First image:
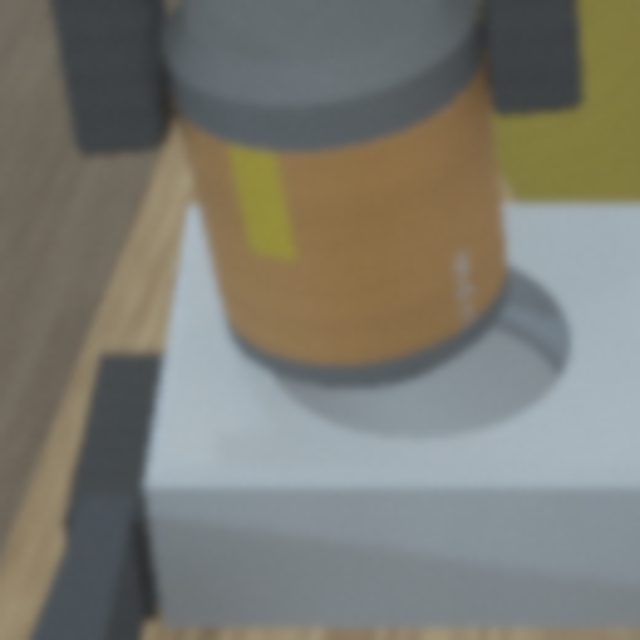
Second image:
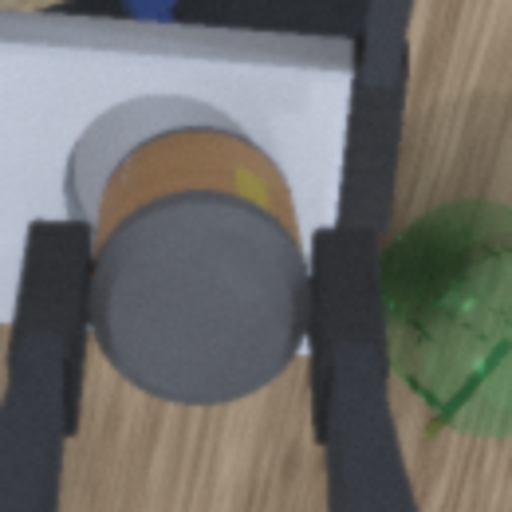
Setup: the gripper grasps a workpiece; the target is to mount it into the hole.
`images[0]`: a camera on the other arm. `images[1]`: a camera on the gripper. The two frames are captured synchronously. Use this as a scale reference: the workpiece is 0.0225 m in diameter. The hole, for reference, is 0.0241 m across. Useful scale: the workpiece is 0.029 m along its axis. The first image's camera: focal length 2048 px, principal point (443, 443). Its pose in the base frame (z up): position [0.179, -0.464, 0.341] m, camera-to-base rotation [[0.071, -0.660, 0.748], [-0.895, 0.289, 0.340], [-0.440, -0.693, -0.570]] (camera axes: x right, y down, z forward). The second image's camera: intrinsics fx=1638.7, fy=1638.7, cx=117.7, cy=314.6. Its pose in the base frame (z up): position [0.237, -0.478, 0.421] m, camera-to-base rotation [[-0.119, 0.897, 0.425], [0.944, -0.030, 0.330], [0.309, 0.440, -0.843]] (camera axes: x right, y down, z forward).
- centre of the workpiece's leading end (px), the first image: (370, 313)
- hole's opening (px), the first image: (418, 337)
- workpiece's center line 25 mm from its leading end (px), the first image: (322, 36)
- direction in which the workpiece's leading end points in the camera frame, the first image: [0.11, 0.74, 0.66]
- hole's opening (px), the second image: (165, 194)
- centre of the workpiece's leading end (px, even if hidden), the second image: (196, 213)
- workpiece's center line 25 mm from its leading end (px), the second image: (199, 300)
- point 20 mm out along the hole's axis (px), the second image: (144, 258)
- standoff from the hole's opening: 1.1 mm
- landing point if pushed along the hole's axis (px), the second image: (197, 210)
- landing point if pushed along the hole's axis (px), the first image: (370, 324)
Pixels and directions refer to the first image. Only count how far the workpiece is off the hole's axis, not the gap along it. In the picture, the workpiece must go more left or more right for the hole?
More right
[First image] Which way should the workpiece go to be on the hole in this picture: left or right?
right
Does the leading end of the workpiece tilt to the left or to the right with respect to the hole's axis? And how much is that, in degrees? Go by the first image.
right, 6.3 deg
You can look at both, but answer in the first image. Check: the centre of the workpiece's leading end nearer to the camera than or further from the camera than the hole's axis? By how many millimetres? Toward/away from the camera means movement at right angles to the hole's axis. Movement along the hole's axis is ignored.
further, 1.7 mm
